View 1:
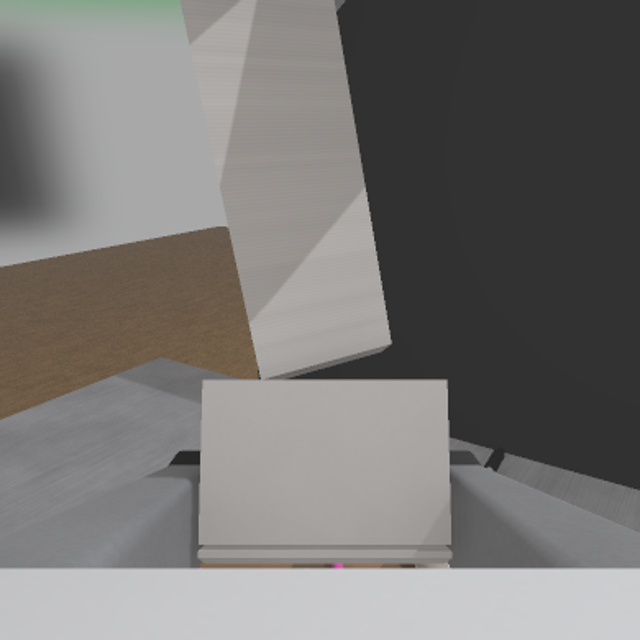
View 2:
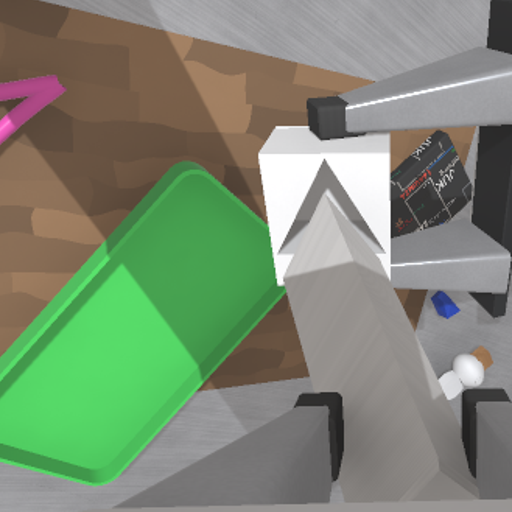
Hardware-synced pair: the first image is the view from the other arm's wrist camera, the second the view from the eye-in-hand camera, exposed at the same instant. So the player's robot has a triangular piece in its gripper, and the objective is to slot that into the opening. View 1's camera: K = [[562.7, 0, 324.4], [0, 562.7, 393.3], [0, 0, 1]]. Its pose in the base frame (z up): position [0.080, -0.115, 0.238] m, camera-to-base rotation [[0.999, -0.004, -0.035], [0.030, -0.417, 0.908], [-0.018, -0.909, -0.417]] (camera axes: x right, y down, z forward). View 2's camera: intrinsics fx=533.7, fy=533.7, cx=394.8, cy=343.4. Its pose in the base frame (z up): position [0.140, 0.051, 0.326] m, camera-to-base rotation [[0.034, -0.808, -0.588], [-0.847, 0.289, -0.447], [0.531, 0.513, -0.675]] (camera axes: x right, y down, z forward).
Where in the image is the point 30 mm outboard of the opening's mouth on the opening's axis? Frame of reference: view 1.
[324, 247]

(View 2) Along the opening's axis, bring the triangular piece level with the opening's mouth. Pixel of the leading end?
[330, 234]

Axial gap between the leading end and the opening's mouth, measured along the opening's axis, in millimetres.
5 mm

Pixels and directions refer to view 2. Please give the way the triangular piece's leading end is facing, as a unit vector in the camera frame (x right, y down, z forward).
[-0.31, -0.70, 0.65]

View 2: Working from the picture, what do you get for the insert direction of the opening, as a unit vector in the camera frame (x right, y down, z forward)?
[-0.01, -0.59, 0.81]

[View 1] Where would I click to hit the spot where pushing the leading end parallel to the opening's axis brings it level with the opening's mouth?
[308, 392]

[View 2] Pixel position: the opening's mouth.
[329, 224]

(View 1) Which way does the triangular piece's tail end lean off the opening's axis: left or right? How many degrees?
11° left

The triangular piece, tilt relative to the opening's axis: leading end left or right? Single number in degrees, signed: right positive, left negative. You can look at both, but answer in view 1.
11

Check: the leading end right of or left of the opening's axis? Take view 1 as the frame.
left

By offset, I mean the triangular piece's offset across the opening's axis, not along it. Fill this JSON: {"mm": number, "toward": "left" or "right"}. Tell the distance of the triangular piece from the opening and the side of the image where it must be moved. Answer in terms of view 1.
{"mm": 3, "toward": "right"}

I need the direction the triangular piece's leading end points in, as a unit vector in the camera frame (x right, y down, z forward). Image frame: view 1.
[0.19, 0.97, 0.18]

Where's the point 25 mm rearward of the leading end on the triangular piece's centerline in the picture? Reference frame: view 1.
[283, 239]

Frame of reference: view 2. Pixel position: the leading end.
[328, 242]

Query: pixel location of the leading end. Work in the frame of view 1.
[308, 366]

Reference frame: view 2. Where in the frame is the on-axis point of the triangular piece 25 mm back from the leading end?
[350, 298]

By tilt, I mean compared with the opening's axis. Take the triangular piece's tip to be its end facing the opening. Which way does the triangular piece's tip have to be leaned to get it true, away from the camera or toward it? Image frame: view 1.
Toward

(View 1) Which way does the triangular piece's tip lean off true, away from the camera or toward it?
Away

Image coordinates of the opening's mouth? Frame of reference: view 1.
[324, 392]

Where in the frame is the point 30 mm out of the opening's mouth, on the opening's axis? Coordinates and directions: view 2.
[318, 273]

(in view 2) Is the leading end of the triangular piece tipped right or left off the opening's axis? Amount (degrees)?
20° left

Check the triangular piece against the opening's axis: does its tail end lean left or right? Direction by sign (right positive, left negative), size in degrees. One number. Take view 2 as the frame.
20
